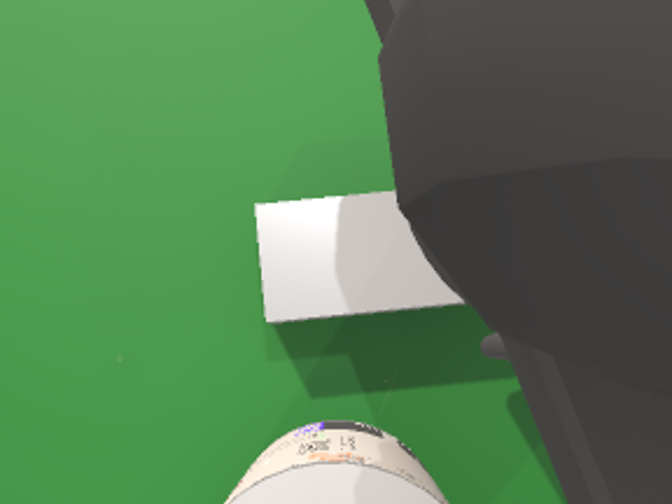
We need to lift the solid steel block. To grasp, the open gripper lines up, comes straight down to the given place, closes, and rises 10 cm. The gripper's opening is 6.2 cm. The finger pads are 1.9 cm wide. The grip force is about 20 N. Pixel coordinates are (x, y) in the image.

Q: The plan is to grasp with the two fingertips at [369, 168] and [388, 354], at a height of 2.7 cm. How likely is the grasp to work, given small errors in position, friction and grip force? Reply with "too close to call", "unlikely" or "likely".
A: unlikely
